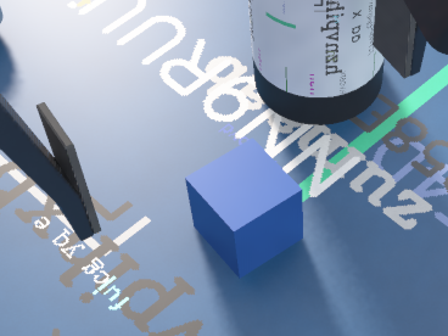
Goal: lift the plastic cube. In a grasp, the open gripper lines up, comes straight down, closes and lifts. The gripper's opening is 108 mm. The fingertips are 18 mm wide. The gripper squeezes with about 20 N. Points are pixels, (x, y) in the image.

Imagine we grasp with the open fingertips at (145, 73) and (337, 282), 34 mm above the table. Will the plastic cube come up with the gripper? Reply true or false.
false
